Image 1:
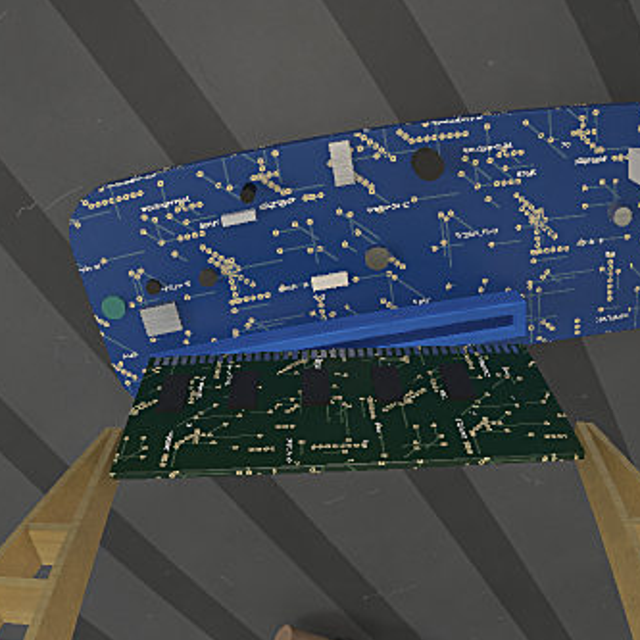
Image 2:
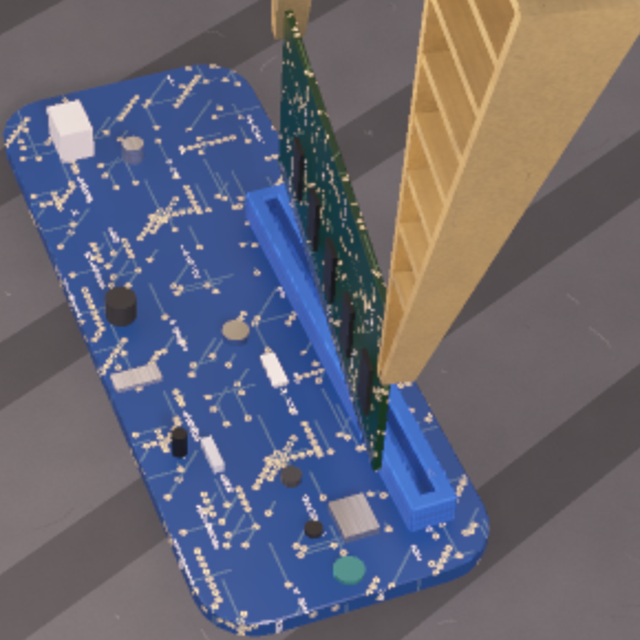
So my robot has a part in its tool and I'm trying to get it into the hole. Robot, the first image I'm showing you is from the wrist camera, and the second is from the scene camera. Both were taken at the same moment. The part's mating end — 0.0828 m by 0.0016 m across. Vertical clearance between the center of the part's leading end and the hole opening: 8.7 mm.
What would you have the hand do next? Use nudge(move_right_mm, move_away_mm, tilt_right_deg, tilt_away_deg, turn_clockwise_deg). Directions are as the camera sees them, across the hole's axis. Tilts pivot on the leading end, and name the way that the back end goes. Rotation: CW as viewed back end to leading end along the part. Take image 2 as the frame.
nudge(4.1, 1.2, 0, 0, -9)
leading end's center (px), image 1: (339, 351)
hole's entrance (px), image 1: (337, 350)
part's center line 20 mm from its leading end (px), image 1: (344, 401)
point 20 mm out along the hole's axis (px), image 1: (342, 396)
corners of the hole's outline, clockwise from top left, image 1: (164, 376), (510, 316), (511, 327), (167, 387)
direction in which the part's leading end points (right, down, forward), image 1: [-0.07, -0.57, 0.82]
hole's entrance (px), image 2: (345, 334)
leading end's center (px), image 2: (326, 307)
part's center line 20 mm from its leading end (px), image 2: (331, 235)
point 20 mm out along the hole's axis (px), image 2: (350, 264)
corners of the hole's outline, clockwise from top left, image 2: (266, 200), (278, 197), (434, 485), (420, 489)
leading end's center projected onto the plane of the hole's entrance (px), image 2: (324, 337)
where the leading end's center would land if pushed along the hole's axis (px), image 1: (336, 333)
